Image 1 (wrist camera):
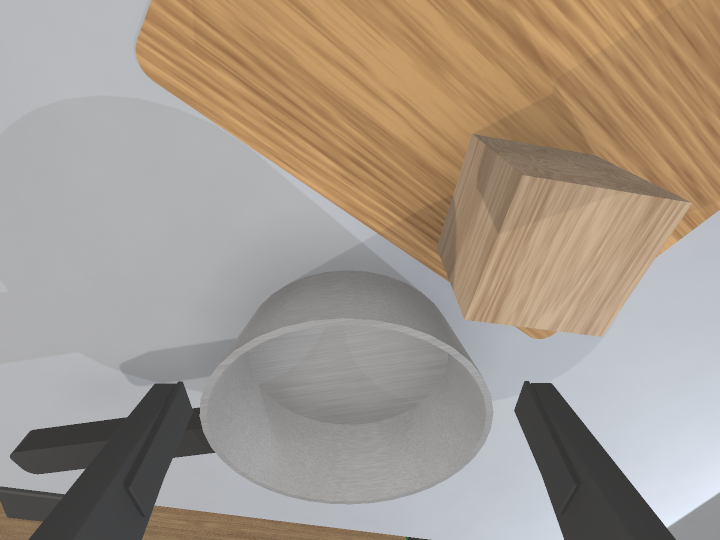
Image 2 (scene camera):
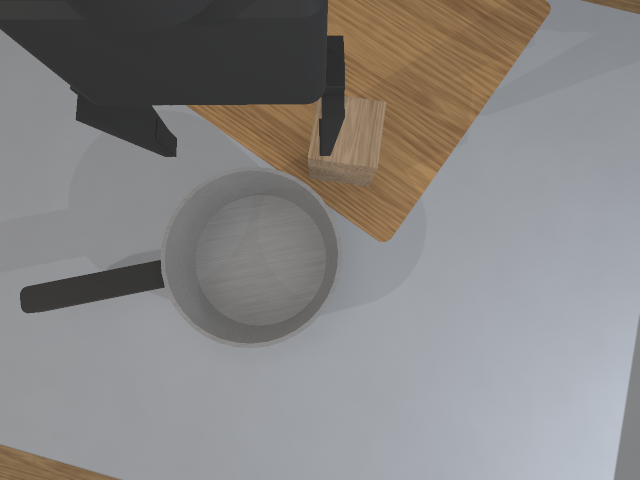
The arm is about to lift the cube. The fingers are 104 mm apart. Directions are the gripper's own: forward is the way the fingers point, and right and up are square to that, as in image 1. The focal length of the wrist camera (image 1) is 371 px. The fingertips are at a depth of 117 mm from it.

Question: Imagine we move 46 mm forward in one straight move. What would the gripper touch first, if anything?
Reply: The cube

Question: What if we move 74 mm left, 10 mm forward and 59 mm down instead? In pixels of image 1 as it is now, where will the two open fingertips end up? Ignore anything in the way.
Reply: (53, 472) and (303, 471)

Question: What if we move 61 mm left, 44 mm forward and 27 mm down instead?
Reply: (103, 357) and (335, 357)
